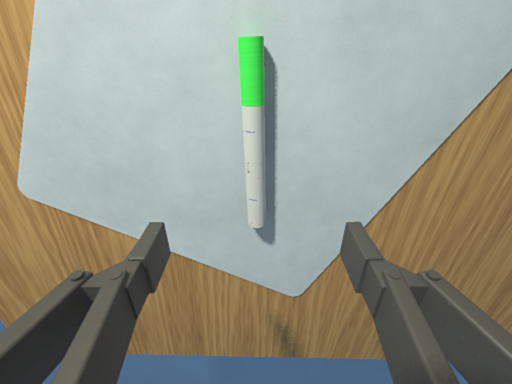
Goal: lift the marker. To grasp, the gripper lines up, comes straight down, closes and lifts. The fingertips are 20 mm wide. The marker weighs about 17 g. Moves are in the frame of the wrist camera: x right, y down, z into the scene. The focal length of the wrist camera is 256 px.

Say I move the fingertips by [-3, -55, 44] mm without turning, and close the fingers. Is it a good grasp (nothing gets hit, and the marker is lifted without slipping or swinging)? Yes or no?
No

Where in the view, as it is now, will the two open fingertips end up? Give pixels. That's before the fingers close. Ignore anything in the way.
[185, 148] and [316, 149]

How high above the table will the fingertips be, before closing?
19 mm
